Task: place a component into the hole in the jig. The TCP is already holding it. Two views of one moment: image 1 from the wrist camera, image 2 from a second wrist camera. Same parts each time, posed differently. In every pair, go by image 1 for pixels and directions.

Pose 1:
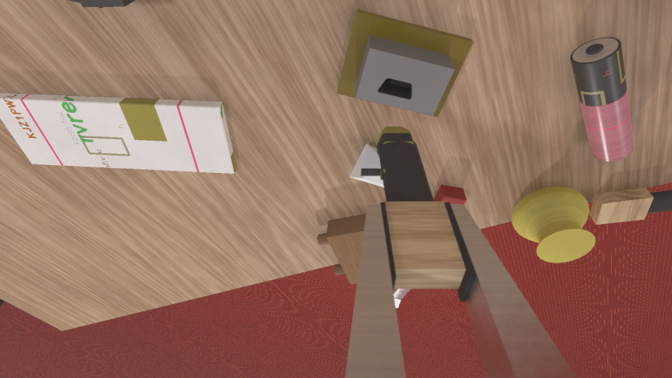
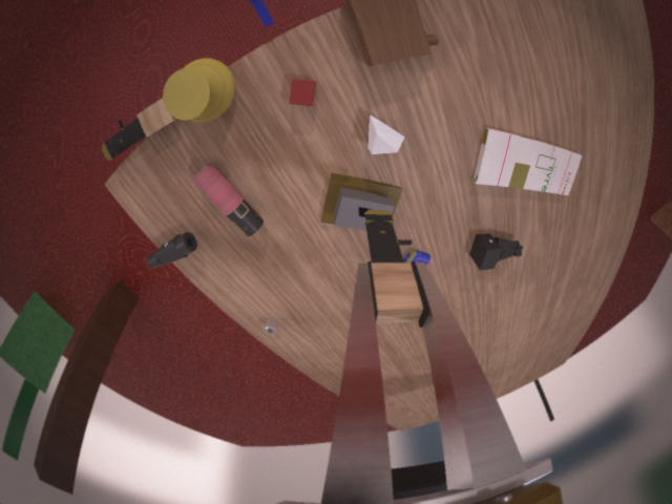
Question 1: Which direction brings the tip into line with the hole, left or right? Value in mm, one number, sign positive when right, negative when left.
4
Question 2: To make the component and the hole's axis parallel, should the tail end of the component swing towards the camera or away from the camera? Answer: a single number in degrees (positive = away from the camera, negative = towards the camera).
1.1
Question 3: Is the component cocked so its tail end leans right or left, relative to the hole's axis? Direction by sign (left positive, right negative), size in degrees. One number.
-3.8
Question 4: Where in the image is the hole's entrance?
(396, 88)

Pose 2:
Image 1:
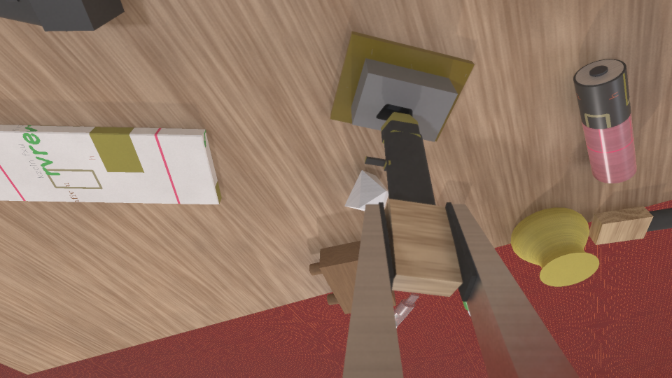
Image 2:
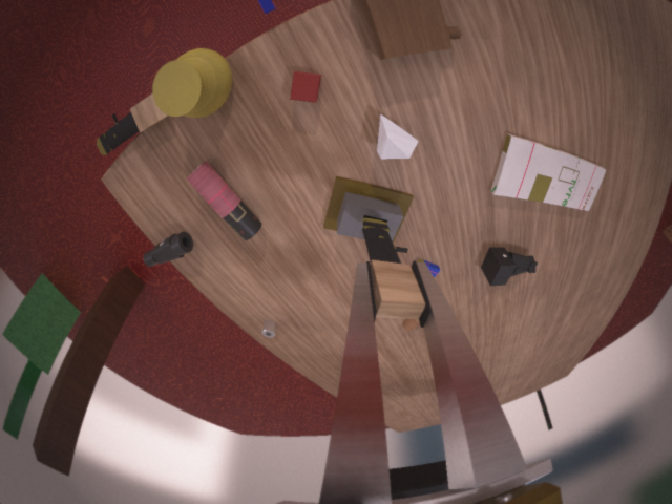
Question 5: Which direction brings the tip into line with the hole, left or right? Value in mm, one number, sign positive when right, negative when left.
-1
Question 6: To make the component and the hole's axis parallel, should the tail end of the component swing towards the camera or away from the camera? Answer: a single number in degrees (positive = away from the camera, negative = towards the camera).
-6.4
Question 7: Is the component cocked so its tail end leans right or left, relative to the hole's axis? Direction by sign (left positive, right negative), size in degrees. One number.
4.1
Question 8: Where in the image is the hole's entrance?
(396, 114)

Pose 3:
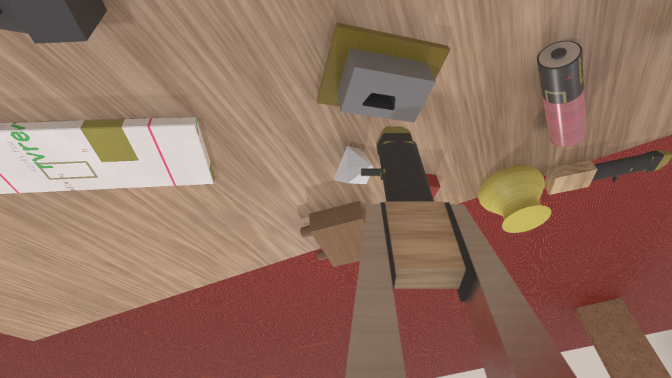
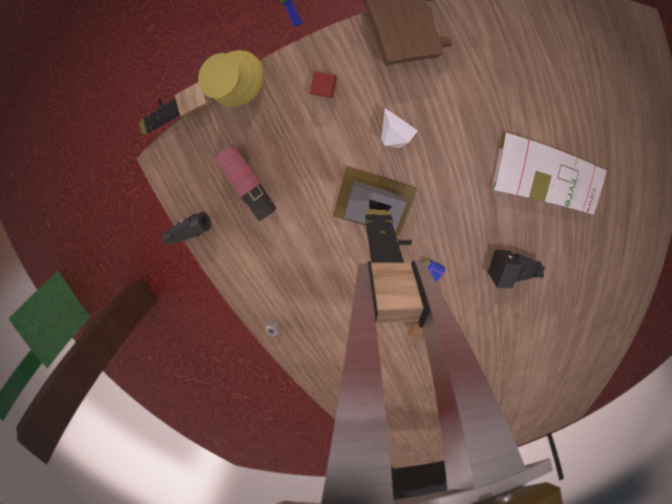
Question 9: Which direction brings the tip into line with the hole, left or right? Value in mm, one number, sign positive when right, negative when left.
-2
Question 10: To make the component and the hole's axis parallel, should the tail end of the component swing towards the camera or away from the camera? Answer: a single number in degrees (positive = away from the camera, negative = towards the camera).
11.3
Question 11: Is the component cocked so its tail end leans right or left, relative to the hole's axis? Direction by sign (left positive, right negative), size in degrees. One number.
2.2
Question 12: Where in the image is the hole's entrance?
(380, 101)

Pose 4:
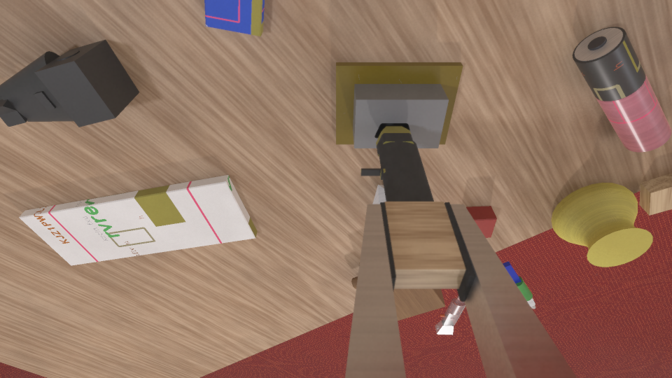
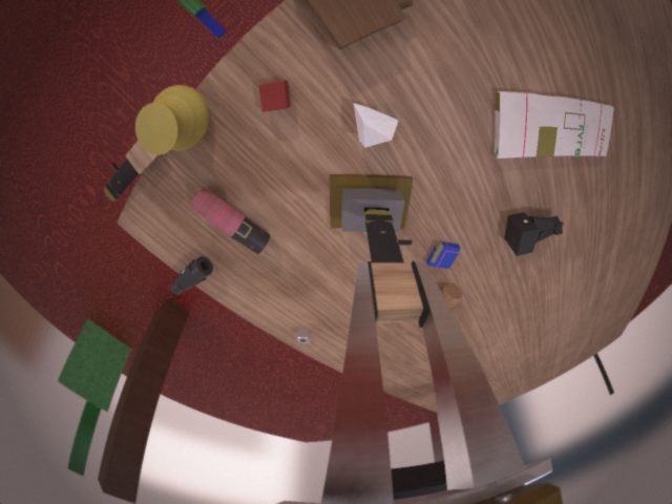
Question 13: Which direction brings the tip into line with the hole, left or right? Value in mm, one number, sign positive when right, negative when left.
0
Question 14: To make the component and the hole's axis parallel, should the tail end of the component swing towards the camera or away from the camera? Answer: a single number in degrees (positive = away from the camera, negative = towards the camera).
0.0
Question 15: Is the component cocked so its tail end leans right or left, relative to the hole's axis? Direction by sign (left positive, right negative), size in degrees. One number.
0.0
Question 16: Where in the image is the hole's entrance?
(393, 130)

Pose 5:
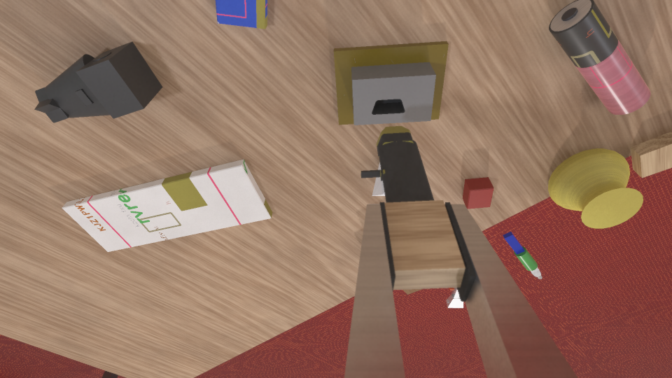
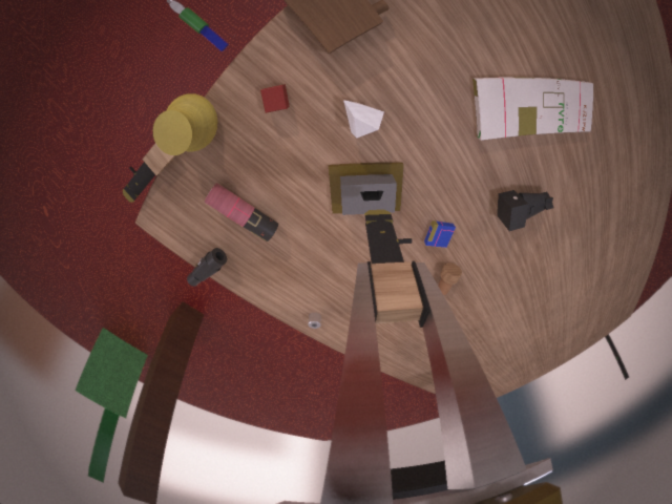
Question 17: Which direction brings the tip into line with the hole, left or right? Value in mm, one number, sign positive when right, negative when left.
0
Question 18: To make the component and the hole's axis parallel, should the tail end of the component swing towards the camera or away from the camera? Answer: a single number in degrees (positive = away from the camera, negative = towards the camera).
-0.3
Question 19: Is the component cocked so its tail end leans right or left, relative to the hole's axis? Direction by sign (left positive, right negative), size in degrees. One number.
-0.2
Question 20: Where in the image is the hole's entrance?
(388, 106)
